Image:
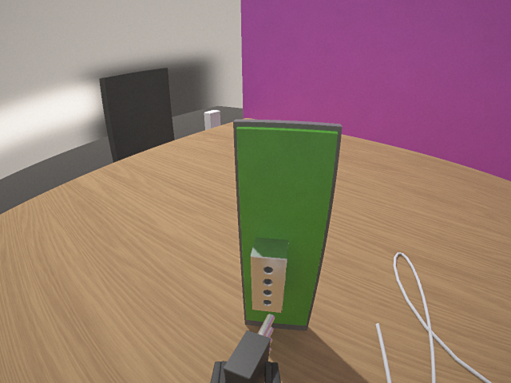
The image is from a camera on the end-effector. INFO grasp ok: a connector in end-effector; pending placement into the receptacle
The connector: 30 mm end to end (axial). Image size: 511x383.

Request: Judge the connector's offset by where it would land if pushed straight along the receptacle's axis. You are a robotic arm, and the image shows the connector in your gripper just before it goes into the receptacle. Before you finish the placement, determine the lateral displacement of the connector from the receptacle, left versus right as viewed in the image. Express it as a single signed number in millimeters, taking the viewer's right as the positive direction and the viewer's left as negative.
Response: +4.3 mm

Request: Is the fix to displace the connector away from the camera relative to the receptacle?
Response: No

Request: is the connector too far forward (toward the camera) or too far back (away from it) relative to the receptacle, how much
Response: too far back, 1.8 mm

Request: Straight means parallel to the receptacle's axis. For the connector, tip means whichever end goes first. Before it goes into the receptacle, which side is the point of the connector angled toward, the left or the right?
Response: It's angled toward the right.

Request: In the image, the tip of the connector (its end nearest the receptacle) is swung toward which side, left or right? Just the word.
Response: right

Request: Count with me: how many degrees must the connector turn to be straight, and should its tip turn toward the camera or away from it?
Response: 4 degrees, toward the camera.
